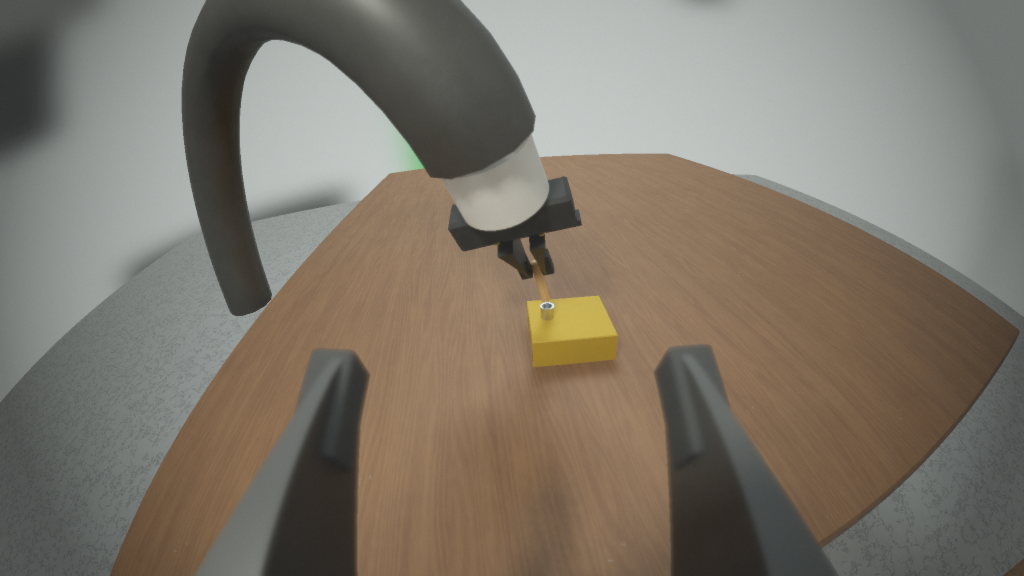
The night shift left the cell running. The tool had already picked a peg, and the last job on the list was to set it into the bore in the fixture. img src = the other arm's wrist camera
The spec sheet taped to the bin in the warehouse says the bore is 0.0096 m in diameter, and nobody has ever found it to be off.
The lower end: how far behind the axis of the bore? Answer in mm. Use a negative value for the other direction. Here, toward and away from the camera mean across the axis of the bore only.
-0.5
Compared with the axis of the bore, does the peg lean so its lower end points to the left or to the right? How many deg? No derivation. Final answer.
right, 13 deg
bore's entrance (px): (547, 305)
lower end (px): (546, 301)
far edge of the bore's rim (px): (547, 303)
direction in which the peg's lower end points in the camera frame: [0.28, 0.85, 0.44]
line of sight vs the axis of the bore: 59 deg
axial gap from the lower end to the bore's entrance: 5.1 mm
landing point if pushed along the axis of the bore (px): (546, 306)
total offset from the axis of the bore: 0.7 mm
